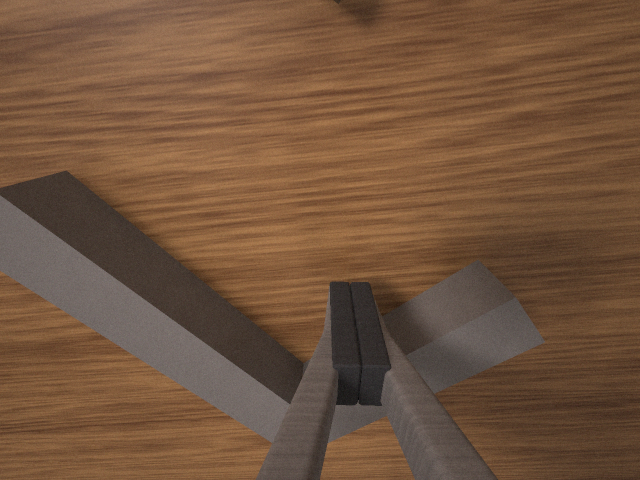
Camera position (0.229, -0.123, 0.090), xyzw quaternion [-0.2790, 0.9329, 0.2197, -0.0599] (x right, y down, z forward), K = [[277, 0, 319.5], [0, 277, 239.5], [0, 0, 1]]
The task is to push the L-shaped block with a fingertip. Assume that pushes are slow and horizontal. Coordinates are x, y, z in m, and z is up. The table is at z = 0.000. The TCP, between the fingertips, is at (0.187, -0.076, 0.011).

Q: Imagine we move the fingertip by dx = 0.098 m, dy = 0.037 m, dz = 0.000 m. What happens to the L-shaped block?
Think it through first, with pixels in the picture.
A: The push goes from (348, 298) to (35, 239).
In the picture, it goes mostly left.
The center of mass is at (279, 343).
The push's line passes above the center of mass.
Pushing left, above the center of mass, turns it counterclockwise.
Answer: It slides, and turns counterclockwise by about 15° (seen from above).
